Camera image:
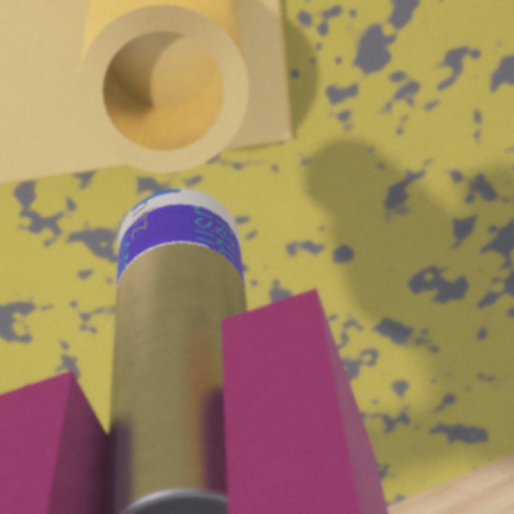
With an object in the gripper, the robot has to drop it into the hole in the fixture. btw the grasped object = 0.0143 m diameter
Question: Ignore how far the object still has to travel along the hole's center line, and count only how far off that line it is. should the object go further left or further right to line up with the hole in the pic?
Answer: further left
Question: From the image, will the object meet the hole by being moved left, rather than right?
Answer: Yes
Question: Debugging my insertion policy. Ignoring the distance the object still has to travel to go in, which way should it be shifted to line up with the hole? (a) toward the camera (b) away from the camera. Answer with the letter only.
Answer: a
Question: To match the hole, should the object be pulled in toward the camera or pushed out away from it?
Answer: Pulled in
